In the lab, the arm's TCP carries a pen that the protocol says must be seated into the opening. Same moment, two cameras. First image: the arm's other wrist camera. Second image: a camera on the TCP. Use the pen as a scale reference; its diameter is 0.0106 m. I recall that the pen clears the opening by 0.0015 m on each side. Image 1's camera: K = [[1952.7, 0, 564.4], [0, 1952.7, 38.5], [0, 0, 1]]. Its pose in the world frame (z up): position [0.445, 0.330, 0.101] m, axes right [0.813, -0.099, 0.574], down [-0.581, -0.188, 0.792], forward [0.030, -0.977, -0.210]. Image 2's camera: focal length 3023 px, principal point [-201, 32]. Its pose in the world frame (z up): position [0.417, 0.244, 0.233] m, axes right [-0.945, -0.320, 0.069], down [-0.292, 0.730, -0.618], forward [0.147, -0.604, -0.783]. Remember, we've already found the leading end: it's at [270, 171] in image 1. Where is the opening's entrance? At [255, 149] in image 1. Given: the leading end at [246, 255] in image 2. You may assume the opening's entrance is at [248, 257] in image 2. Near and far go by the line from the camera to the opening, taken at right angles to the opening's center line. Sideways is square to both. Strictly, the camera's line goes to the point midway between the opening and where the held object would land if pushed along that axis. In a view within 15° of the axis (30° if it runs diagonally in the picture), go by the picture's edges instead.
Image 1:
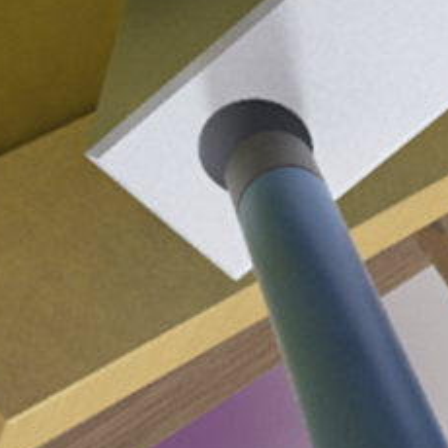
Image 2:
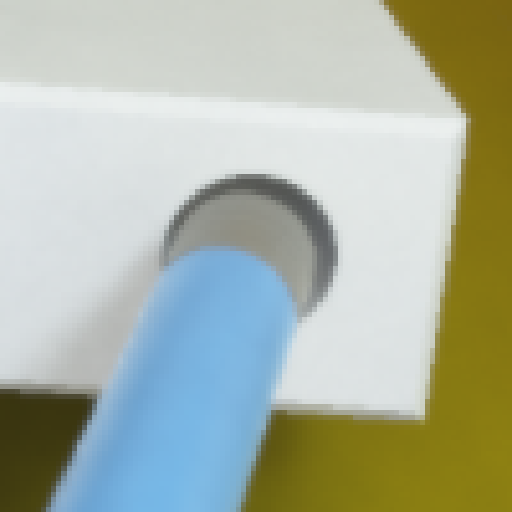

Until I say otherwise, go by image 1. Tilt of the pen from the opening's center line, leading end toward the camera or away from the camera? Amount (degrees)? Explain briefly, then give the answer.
Leading end at [270, 171]
50 mm back along its center line: [338, 344]
If it were straight, that would be at [242, 442]
The difference has a component of 93.5 px toward the camera
At about 8.66 px/mm, that's 93.5 / 8.66 = 10.8 mm
Its rear end leans asin(10.8 / 50) = 12° that way, so its leading end points away from the camera
=> away, 12 degrees
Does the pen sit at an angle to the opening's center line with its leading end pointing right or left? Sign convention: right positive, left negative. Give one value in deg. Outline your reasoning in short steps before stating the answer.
Leading end at [270, 171]
50 mm back along its center line: [338, 344]
If it were straight, that would be at [242, 442]
The difference has a component of 84.4 px right
At about 10.73 px/mm, that's 84.4 / 10.73 = 7.9 mm
Its rear end leans asin(7.9 / 50) = 9° that way, so its leading end points left
=> -9
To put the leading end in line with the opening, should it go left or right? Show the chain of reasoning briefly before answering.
Leading end at [270, 171], opening at [255, 149]
Gap along the axis ≈ 4.4 mm
Pushed straight in, it lands at [272, 152]
Its miss has a component of 16.8 px right
Scale that way ≈ 8.49 px/mm
Offset = 16.8 / 8.49 = 2.0 mm
=> left
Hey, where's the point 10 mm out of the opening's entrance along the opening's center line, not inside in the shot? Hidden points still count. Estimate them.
[250, 192]
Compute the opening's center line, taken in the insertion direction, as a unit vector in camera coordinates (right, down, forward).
[-0.08, -0.45, 0.89]
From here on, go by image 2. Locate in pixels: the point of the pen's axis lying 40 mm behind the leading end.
[166, 456]
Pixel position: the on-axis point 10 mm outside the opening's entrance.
[268, 303]
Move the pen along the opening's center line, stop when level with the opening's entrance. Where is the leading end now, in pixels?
[238, 236]
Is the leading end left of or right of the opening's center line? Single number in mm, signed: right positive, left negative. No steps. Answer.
-0.1
